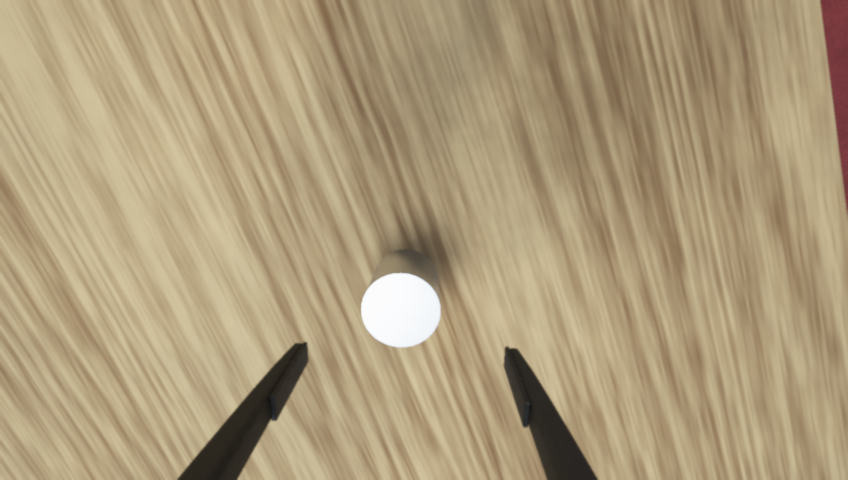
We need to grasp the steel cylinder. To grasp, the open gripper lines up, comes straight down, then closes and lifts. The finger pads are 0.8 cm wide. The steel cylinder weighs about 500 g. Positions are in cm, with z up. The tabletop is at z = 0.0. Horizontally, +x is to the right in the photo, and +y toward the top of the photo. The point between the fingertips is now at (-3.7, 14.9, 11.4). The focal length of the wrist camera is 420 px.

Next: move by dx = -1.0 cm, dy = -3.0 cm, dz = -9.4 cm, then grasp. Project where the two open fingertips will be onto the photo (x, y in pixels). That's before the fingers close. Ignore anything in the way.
(339, 318) and (458, 321)

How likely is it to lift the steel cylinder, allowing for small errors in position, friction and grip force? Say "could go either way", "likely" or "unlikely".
unlikely

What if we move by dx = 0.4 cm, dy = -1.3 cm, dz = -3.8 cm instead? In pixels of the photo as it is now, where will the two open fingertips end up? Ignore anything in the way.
(342, 337) and (498, 340)

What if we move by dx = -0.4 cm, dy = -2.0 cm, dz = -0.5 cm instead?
(305, 390) and (489, 395)
